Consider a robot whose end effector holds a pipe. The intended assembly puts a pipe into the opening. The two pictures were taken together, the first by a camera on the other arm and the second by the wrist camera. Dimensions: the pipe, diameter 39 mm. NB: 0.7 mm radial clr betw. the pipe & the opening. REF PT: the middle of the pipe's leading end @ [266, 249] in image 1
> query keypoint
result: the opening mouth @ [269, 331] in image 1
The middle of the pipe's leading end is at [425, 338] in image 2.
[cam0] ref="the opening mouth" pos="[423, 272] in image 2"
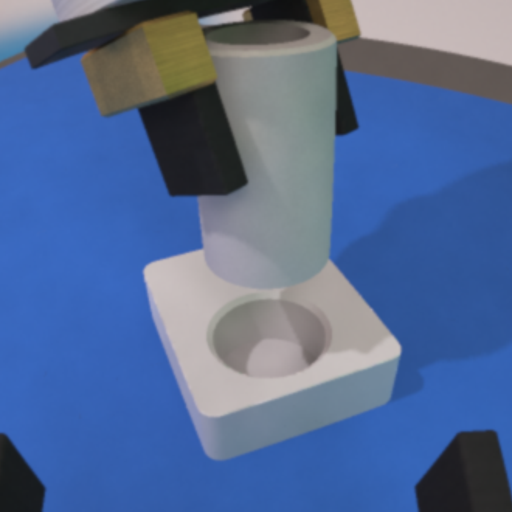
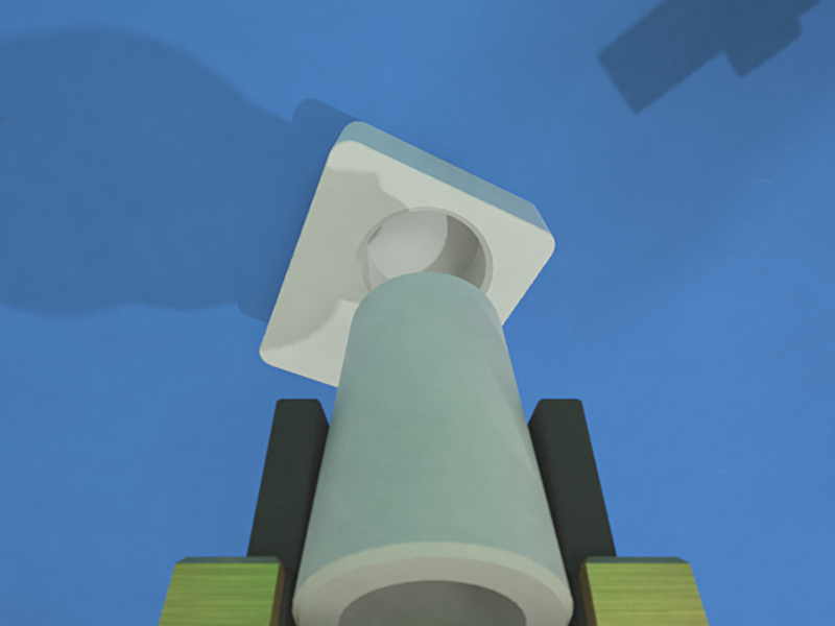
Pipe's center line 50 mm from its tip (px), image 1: [261, 95]
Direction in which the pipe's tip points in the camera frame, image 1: [0.08, 0.72, 0.69]
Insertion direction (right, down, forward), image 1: [0.08, 0.72, 0.69]
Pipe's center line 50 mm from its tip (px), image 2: [429, 514]
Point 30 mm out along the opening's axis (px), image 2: [425, 327]
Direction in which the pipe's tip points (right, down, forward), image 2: [0.00, -0.56, 0.83]
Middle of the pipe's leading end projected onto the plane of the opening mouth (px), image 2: [424, 272]
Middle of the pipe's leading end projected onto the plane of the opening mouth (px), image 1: [268, 331]
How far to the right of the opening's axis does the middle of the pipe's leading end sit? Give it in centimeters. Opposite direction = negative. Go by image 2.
+0.01
